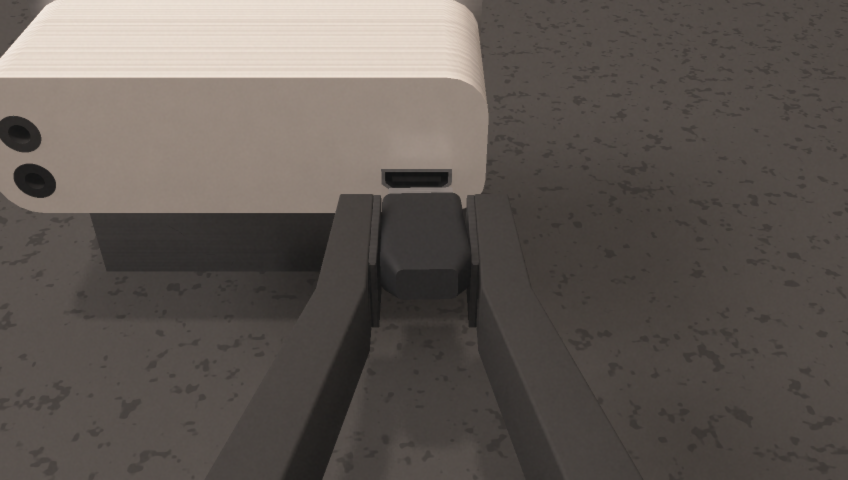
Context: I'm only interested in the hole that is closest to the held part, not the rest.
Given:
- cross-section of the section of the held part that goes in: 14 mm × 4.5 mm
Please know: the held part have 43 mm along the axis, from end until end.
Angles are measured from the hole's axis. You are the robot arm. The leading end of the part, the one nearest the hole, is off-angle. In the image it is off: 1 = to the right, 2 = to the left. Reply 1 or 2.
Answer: 2
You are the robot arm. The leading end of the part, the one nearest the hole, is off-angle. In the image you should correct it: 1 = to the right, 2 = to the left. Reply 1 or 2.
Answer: 1
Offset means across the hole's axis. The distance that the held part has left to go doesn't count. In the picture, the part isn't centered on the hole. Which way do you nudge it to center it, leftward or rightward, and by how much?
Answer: Leftward, 0.9 mm
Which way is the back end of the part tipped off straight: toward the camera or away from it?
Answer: The back end is tipped toward the camera.
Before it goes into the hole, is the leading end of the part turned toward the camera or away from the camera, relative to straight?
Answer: away
